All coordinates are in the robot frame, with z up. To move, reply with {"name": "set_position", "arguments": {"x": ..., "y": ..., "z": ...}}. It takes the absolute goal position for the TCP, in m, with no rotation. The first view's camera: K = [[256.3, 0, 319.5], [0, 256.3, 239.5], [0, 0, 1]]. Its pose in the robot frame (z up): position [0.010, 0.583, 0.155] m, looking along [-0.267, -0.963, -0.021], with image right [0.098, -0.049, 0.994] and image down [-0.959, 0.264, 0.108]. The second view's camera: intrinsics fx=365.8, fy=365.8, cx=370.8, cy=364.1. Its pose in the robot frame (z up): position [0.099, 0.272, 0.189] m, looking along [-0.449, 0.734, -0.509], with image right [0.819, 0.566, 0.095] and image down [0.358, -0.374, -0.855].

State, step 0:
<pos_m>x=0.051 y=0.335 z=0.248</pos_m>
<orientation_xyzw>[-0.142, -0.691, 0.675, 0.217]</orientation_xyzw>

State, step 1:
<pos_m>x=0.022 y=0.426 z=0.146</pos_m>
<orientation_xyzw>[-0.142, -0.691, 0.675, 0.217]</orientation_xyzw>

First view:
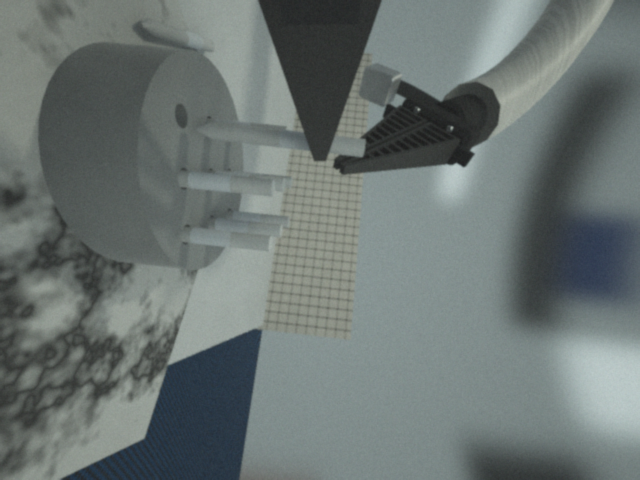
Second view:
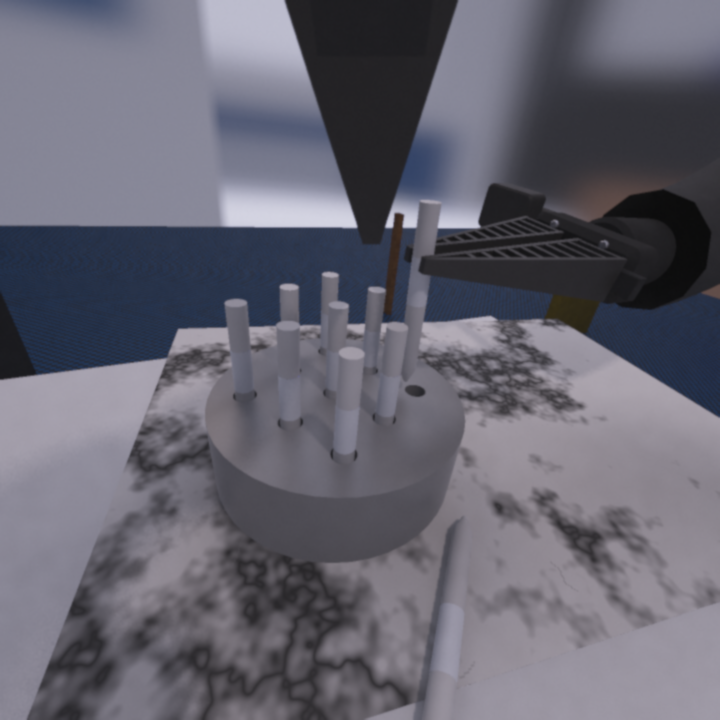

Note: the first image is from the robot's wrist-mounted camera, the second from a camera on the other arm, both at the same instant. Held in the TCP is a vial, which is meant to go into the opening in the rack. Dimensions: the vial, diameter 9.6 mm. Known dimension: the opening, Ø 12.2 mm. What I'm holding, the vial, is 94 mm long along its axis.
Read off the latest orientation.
[-0.142, -0.691, 0.675, 0.217]
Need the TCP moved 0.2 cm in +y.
{"name": "set_position", "arguments": {"x": 0.022, "y": 0.428, "z": 0.146}}
